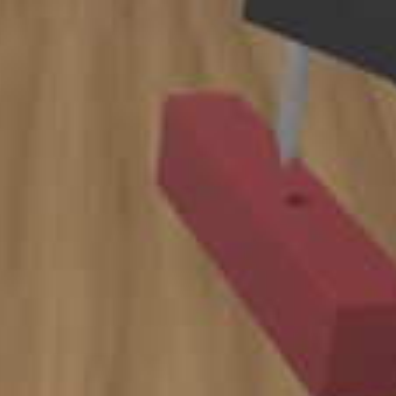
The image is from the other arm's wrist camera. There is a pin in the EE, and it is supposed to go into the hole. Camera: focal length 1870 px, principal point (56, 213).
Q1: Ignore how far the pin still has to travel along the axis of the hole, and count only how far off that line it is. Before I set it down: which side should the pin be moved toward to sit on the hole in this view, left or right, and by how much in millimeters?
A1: Right, 3.1 millimeters
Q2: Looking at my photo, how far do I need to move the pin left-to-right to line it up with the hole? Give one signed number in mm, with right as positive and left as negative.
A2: +3.1 mm
